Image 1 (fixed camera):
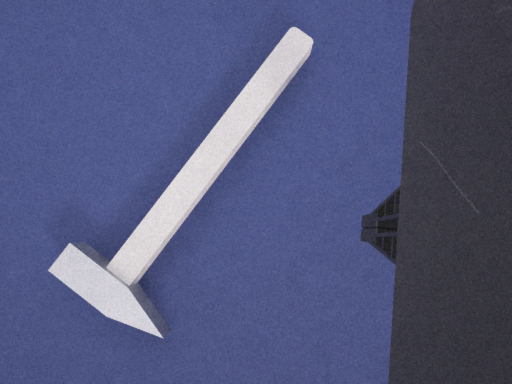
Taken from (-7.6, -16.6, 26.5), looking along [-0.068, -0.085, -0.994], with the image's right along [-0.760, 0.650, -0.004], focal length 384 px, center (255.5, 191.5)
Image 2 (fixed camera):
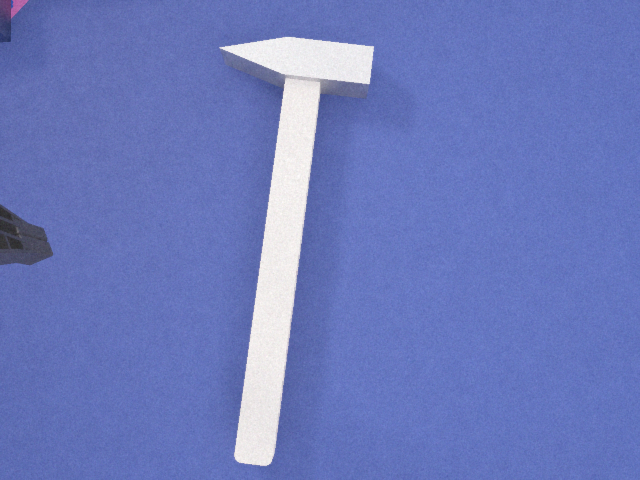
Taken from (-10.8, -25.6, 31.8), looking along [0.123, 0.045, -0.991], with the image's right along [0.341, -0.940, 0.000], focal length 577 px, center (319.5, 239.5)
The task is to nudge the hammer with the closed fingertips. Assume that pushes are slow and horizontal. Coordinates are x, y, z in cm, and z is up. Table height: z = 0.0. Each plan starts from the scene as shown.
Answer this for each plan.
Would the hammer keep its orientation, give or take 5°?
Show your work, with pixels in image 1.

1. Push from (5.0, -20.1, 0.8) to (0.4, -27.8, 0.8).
Center of mass: (122, 267)
Path: (75, 318) to (60, 184)
Looking along the push, its line passes 3.5 cm left of the center of mass.
Pushing on the left turns it clockwise.
Answer: No

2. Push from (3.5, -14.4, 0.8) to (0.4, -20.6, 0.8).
Center of mass: (122, 267)
Path: (148, 373) to (126, 266)
Looking along the push, its line passes 0.2 cm right of the center of mass.
The fingertip meets that side 34° from head-on, so it slides along it, and the force ends up right of the center of mass.
That turns it counterclockwise.
Answer: No
